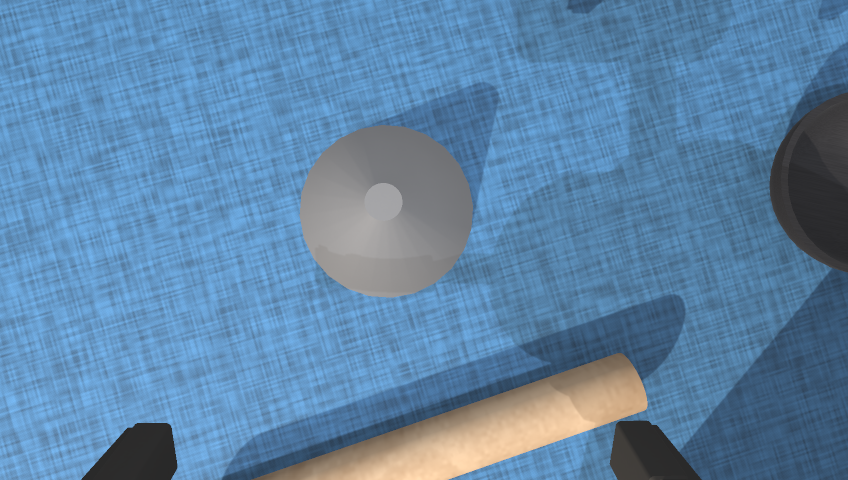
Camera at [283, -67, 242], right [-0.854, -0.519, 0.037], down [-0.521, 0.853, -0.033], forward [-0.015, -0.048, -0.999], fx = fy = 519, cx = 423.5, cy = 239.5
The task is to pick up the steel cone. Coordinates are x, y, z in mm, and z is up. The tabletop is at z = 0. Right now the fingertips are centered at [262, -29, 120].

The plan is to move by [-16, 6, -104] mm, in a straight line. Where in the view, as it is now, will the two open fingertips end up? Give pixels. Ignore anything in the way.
[306, 388] and [540, 387]

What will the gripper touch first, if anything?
The rod

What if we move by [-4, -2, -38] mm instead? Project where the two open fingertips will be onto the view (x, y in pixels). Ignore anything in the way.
[247, 401] and [579, 400]

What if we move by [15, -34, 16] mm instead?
[167, 286] and [664, 289]

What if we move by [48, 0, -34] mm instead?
[85, 319] and [431, 320]

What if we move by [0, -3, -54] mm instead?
[252, 379] and [552, 379]

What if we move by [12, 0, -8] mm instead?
[148, 408] and [558, 406]

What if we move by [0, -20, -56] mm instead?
[280, 334] and [576, 335]
